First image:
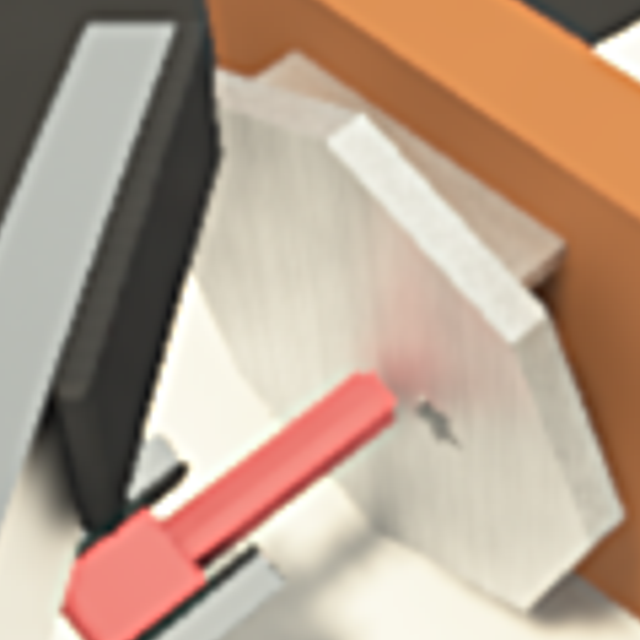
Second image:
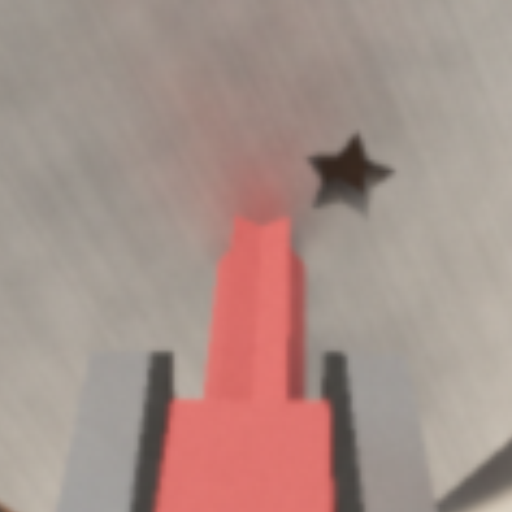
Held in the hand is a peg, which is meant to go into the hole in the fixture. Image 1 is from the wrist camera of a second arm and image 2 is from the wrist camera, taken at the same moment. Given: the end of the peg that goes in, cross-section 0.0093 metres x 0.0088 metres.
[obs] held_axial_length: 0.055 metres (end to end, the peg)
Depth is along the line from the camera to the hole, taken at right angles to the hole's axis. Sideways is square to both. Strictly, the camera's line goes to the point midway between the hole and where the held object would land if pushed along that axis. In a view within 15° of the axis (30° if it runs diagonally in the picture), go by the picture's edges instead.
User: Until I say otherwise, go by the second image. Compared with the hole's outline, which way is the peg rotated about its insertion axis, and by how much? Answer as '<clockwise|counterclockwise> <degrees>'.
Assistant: clockwise 26.5
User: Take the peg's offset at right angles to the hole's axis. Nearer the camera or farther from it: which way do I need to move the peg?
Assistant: Nearer the camera.
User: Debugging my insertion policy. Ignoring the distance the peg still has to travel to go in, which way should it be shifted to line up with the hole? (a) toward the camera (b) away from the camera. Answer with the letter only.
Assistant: a
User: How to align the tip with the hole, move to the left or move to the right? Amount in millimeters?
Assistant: right, 9.6 mm
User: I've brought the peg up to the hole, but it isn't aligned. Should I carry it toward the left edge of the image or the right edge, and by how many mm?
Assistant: The right edge, 9.6 mm
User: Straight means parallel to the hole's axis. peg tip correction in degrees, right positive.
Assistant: -1.8
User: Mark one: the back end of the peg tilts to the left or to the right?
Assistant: left
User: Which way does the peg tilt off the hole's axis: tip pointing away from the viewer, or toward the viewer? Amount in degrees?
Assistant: toward, 1.2 degrees
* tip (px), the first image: (378, 393)
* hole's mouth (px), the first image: (435, 423)
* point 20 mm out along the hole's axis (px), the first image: (332, 510)
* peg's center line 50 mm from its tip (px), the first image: (107, 602)
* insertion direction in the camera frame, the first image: [0.66, -0.52, 0.54]
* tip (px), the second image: (261, 249)
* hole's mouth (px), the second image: (348, 177)
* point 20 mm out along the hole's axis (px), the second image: (361, 261)
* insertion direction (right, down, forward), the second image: [-0.01, -0.51, 0.86]
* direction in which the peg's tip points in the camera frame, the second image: [0.02, -0.53, 0.85]
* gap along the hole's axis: 0.3 mm
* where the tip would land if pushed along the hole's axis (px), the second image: (261, 248)
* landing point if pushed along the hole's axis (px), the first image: (380, 391)
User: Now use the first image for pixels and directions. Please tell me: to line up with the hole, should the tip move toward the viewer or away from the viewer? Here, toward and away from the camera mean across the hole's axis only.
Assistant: toward
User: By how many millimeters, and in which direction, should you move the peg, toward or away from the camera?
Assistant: 8.7 mm toward the camera
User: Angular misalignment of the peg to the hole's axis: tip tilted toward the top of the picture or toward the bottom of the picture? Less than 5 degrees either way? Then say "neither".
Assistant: neither
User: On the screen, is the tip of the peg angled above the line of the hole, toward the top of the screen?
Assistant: No
